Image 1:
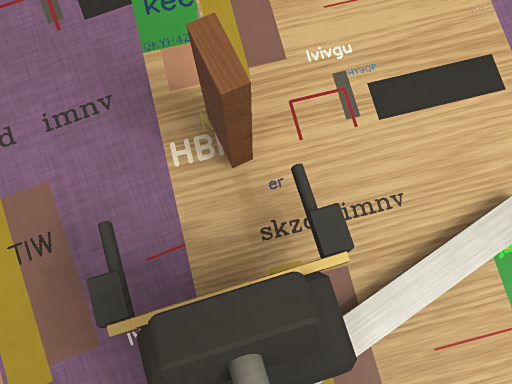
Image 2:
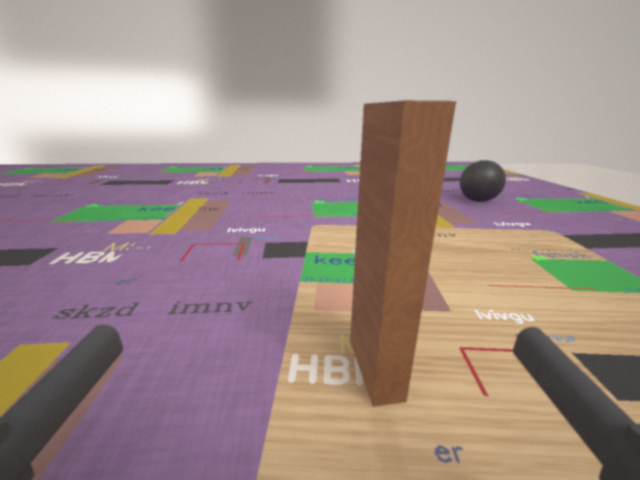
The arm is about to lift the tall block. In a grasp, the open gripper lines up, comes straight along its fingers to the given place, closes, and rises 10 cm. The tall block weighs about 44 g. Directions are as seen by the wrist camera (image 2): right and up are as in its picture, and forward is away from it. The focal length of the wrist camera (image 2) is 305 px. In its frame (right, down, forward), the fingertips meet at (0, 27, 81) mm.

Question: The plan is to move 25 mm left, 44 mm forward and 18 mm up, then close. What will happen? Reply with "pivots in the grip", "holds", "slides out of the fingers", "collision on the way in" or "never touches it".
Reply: collision on the way in
